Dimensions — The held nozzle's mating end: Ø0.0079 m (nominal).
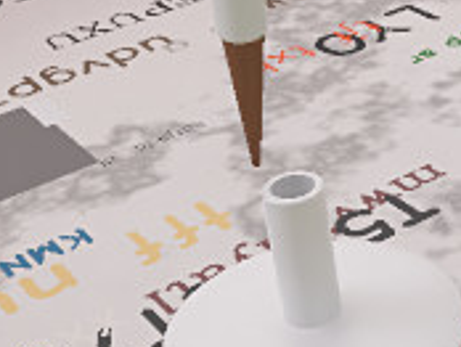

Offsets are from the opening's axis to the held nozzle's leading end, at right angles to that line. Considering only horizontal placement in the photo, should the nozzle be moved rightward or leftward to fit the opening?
It should be moved rightward.
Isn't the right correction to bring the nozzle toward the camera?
Yes
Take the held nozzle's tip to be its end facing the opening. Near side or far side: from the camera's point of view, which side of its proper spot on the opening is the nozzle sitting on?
Far side
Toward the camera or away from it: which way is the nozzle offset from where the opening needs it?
Away
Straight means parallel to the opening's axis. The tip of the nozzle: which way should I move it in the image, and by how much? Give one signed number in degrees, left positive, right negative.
-3°
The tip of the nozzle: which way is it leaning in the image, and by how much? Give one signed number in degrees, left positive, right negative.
3°
